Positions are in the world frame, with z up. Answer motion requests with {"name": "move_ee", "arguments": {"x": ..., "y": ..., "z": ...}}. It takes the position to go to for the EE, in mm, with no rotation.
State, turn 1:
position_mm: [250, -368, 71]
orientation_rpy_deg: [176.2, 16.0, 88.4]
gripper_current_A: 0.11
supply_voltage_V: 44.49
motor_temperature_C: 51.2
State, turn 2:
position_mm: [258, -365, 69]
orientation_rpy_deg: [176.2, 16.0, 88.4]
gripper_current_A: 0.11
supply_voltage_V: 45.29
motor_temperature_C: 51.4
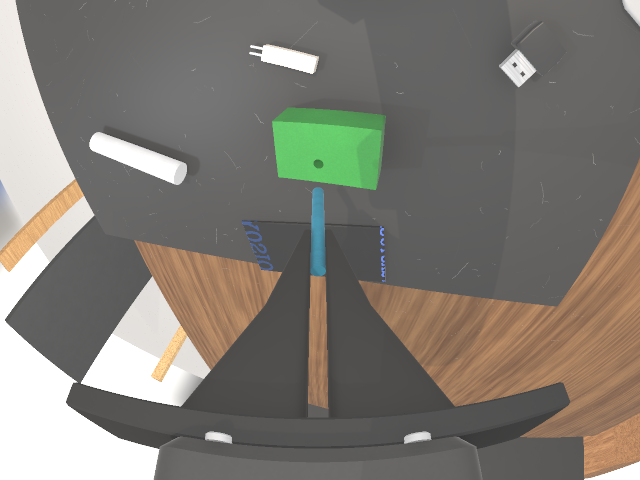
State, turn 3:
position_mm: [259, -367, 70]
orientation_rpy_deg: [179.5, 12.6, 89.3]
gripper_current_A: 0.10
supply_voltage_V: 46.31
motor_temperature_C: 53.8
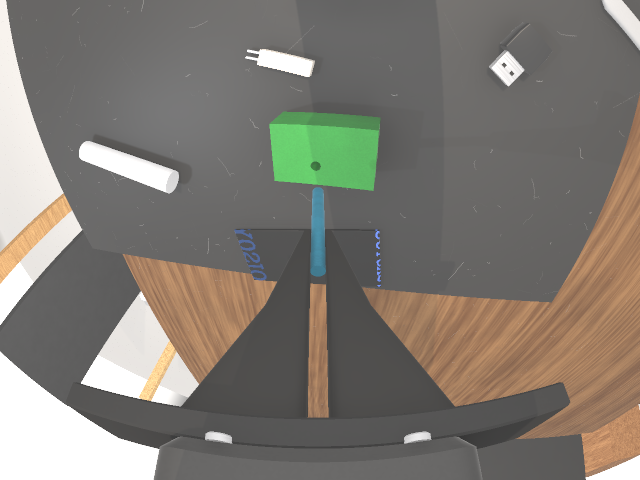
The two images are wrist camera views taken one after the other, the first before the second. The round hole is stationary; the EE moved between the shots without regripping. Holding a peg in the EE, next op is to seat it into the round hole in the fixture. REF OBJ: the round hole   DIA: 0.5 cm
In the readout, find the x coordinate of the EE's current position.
259

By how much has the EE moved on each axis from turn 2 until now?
[1, -2, 1]
